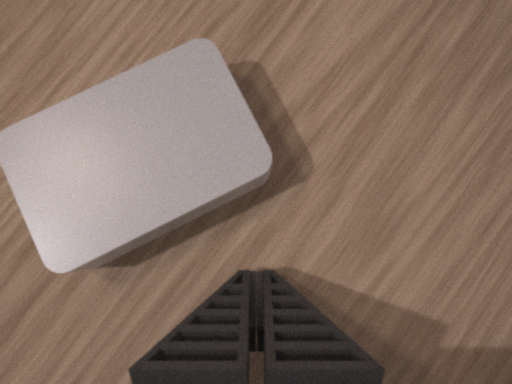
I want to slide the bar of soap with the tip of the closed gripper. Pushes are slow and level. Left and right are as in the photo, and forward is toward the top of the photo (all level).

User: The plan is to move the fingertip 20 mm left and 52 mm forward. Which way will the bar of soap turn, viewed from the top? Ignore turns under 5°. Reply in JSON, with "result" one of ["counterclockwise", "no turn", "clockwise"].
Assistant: {"result": "counterclockwise"}

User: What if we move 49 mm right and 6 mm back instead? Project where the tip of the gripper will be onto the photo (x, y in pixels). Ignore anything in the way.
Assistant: (393, 297)

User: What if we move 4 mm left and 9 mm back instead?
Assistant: (245, 308)
